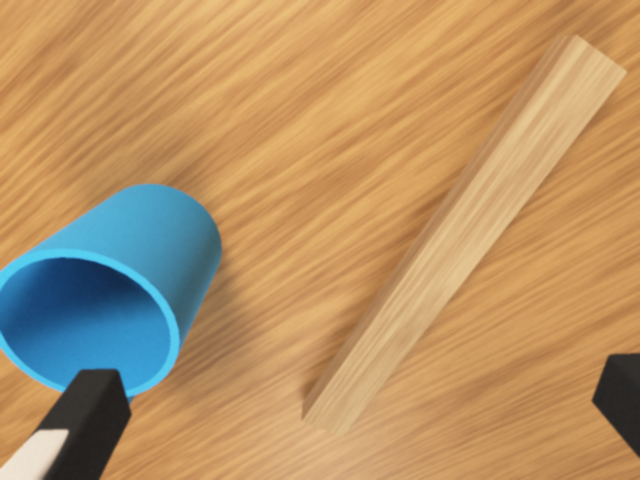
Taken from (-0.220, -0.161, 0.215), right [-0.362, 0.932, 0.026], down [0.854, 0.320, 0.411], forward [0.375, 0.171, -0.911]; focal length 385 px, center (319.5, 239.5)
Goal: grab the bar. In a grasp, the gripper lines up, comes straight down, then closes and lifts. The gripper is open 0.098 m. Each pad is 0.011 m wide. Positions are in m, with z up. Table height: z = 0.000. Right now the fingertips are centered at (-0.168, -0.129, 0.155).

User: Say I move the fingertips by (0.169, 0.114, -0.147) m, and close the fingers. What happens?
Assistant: The fingers miss it, and close on air.
